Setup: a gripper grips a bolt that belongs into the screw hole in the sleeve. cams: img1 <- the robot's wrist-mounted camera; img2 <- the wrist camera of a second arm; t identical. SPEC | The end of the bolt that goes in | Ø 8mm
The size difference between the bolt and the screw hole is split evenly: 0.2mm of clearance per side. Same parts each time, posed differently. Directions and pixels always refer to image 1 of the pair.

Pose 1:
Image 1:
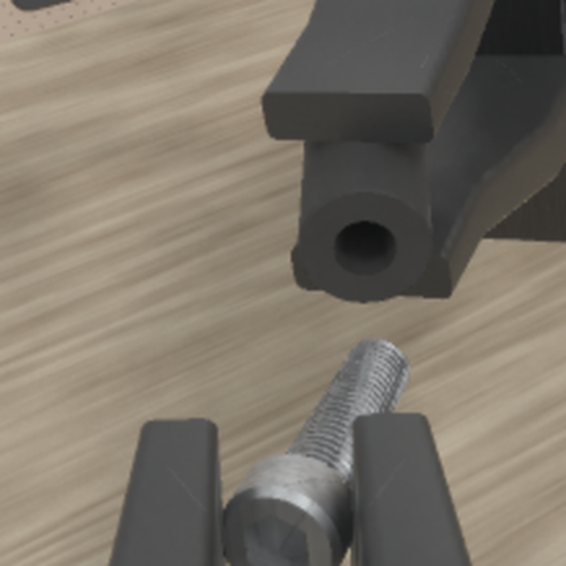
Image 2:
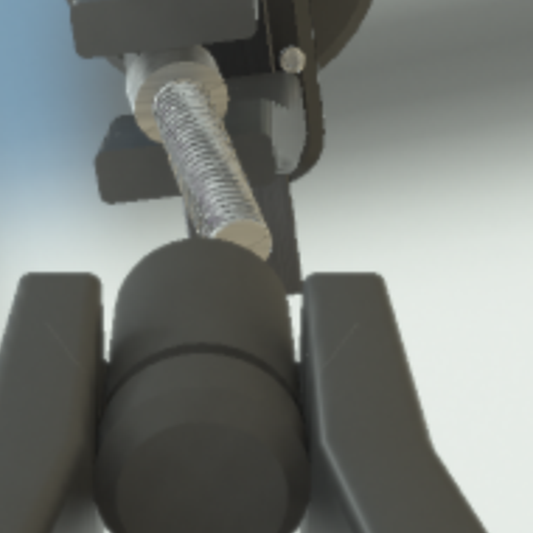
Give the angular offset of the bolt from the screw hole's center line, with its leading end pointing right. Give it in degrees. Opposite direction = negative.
14
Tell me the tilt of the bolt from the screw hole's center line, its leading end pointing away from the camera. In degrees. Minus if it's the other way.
11
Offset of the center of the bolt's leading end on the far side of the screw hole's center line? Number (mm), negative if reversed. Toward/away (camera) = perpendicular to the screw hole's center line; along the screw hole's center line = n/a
4.0
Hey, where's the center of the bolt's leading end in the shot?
(378, 367)
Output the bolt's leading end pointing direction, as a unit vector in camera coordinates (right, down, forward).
[0.31, -0.38, 0.87]

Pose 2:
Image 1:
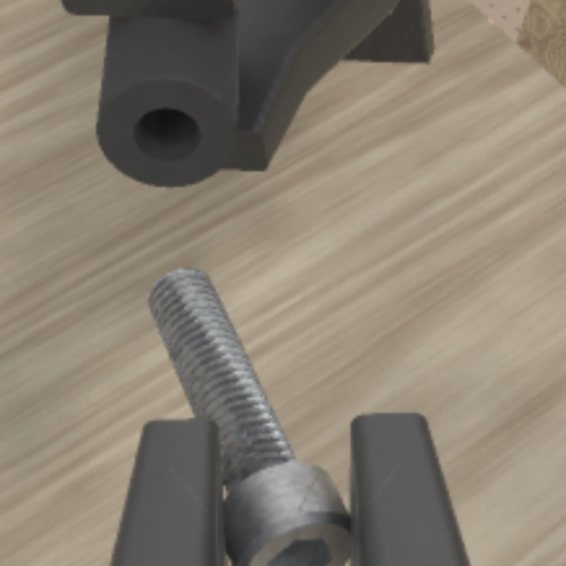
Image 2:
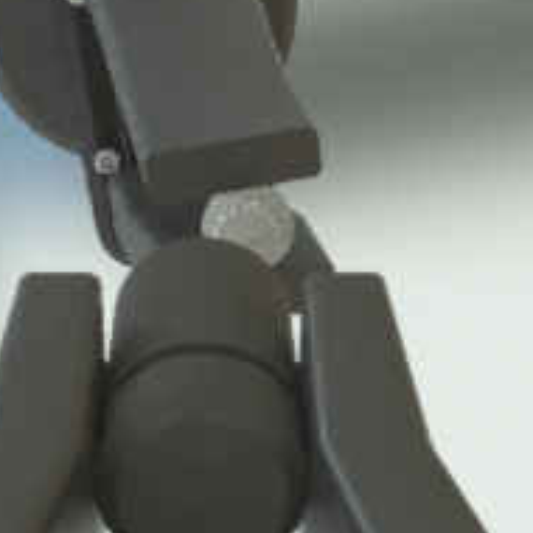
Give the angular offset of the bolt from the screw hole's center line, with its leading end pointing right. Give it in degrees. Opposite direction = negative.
-18
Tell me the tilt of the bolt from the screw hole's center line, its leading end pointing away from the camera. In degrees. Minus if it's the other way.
3
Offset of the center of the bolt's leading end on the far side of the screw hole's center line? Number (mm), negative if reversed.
4.6
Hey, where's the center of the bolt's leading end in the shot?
(179, 293)
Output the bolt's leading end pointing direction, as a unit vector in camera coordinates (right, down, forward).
[-0.33, -0.64, 0.69]
